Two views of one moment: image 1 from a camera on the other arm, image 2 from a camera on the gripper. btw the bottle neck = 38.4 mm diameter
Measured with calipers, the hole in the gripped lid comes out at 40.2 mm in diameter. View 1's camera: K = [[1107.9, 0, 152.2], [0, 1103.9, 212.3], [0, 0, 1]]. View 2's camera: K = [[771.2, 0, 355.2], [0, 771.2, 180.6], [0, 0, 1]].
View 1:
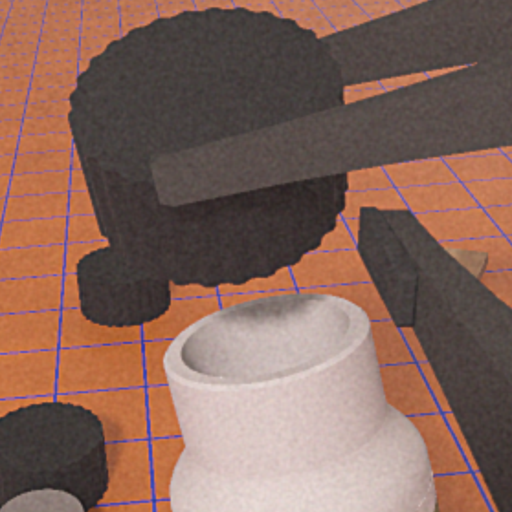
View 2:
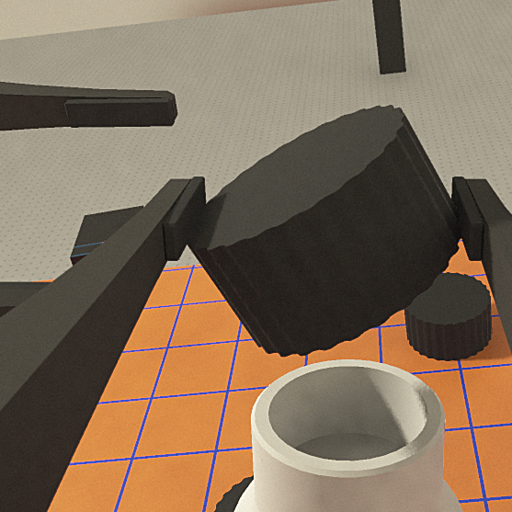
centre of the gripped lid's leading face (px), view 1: (219, 190)
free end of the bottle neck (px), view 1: (264, 335)
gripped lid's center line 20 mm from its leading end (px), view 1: (205, 105)
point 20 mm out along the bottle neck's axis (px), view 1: (240, 235)
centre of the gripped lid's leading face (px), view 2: (355, 273)
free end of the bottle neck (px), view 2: (348, 408)
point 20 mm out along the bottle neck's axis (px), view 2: (347, 318)
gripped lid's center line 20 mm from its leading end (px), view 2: (302, 186)
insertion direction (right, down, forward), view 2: [0.00, 0.95, 0.31]
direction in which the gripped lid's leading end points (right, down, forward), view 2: [0.48, 0.82, 0.31]
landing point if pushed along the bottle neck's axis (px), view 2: (355, 403)
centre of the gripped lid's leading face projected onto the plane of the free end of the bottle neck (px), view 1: (254, 334)
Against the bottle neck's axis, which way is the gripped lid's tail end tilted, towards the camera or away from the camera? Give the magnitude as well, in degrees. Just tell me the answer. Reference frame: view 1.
towards, 29°
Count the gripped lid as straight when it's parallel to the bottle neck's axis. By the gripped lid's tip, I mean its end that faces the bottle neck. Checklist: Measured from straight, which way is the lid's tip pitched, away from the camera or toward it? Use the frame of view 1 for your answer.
The tip is pitched 29° away from the camera.
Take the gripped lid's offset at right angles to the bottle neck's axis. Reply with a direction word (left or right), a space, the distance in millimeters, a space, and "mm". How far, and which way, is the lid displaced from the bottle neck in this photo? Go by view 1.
left 1.7 mm
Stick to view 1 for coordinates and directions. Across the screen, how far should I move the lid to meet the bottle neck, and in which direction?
1.7 mm to the right
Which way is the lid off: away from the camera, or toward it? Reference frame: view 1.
away
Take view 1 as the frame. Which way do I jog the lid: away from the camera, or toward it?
toward
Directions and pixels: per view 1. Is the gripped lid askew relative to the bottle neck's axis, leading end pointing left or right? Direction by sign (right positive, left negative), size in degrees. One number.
-3
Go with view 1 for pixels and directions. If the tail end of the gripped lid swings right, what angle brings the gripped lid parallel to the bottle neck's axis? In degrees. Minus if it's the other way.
-3
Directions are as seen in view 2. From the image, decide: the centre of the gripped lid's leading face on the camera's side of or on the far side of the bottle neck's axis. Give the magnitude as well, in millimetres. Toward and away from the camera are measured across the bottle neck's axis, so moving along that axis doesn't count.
far side, 1.6 mm
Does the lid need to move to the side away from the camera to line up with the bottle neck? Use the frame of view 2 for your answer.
No
